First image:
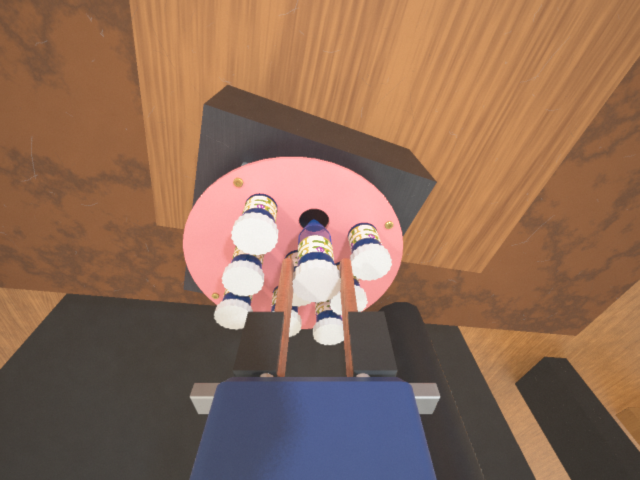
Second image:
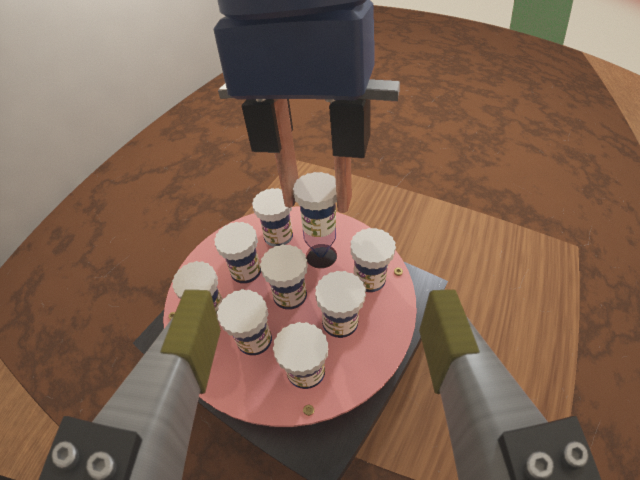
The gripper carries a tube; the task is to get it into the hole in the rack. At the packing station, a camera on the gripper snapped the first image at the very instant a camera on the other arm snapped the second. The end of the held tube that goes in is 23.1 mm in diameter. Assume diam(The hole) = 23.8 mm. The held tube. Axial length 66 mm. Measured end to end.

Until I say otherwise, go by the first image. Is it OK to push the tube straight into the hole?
Yes. It's lined up and straight, so push it straight in.
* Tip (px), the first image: (313, 222)
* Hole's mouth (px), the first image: (314, 221)
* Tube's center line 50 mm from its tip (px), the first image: (316, 267)
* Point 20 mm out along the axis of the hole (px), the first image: (314, 237)
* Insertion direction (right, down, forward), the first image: [-0.05, -0.59, 0.80]
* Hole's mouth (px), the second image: (321, 255)
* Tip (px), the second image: (321, 254)
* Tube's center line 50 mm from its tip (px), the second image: (317, 205)
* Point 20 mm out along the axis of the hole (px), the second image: (320, 238)
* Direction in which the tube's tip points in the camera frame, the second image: [0.04, 0.66, 0.75]
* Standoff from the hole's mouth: 1 mm
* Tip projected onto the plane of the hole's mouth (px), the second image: (321, 255)
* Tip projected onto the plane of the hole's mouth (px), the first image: (313, 221)
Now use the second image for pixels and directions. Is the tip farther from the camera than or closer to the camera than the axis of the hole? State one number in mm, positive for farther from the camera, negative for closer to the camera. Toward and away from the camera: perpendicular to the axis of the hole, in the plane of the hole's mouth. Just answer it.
0
